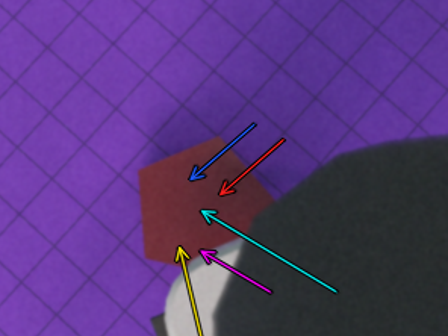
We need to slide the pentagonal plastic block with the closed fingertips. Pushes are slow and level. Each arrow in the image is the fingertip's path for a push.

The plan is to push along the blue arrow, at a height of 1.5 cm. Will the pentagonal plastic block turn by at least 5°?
Yes.
